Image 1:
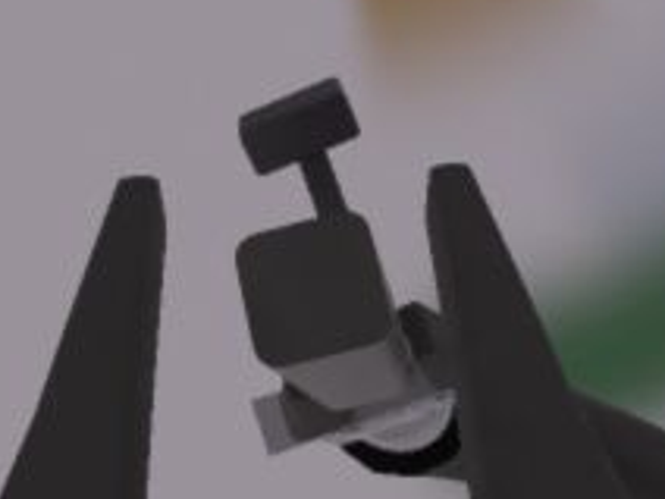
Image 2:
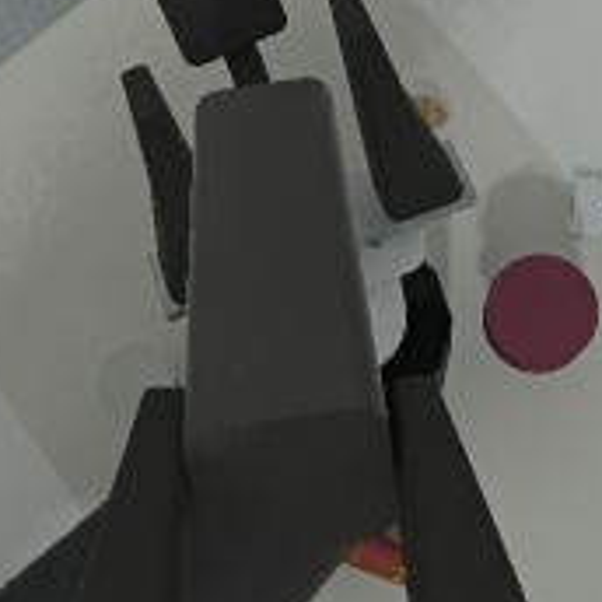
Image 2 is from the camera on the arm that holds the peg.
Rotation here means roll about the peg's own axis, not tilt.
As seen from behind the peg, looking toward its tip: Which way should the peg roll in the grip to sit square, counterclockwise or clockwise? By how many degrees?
Clockwise, 6.0°
